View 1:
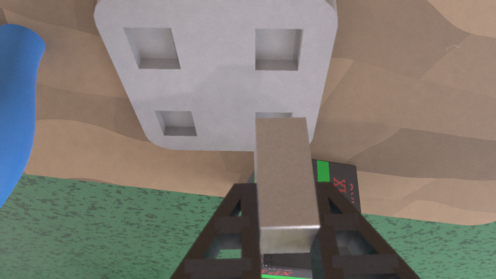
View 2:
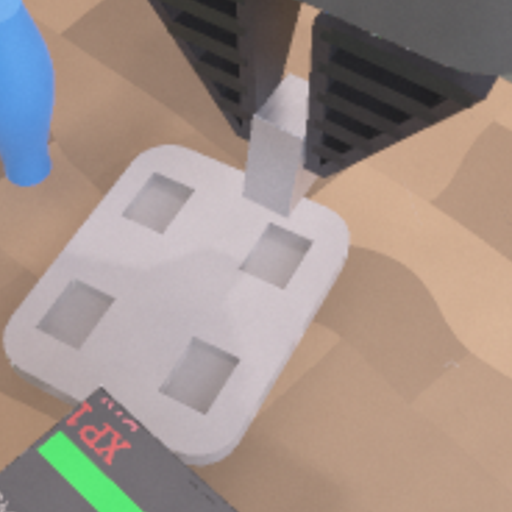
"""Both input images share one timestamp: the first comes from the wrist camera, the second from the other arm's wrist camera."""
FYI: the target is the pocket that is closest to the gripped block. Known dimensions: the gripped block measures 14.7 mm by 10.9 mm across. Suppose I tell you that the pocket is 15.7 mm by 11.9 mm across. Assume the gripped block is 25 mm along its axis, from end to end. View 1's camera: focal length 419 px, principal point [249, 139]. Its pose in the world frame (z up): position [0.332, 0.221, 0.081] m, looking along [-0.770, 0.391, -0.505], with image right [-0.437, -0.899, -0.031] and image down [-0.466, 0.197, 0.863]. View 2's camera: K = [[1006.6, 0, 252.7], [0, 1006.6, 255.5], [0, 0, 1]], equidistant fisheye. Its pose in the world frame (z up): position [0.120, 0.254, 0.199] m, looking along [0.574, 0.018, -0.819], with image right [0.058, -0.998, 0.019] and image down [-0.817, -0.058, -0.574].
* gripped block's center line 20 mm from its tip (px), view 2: [292, 121]
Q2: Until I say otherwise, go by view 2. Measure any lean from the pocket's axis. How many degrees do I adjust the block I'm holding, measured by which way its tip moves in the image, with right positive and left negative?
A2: 4°
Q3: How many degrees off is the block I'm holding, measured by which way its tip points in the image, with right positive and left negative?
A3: -4°
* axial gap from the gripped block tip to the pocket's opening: 26 mm
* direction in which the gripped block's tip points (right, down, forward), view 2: [-0.09, 0.58, 0.81]
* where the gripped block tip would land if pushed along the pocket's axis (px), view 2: [276, 254]
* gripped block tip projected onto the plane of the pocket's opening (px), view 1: [277, 50]
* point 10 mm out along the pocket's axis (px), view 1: [277, 81]
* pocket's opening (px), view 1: [277, 50]
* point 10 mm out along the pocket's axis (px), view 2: [278, 229]
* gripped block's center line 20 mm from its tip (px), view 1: [284, 218]
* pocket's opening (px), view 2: [276, 255]
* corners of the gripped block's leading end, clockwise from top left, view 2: [275, 153], [319, 174], [287, 219], [242, 196]
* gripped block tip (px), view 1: [278, 135]
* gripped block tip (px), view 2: [281, 185]
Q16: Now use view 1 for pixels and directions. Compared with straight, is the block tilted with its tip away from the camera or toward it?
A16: It's tilted with its tip away from the camera.
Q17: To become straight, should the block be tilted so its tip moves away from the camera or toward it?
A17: It should be tilted so its tip moves toward the camera.
